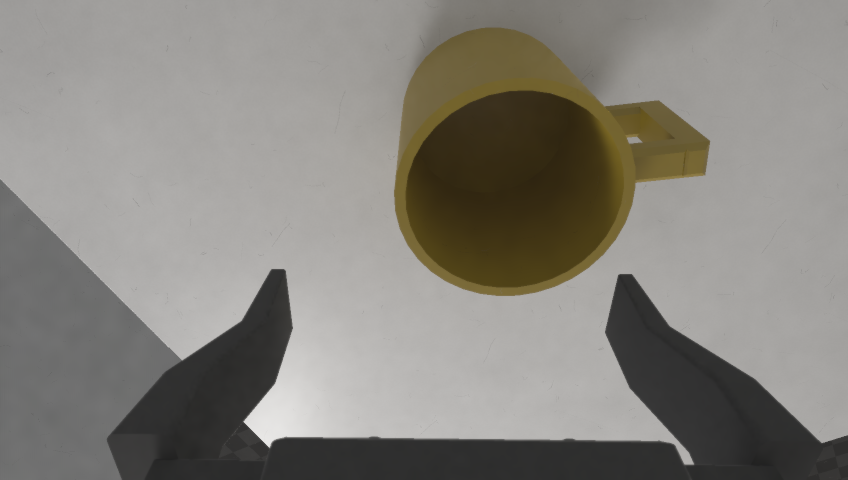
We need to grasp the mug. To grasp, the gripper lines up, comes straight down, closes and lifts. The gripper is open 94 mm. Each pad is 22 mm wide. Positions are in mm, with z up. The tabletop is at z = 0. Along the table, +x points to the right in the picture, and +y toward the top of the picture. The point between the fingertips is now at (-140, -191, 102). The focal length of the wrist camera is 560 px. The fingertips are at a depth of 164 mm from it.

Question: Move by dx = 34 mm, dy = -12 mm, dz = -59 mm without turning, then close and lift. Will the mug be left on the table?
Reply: Yes.
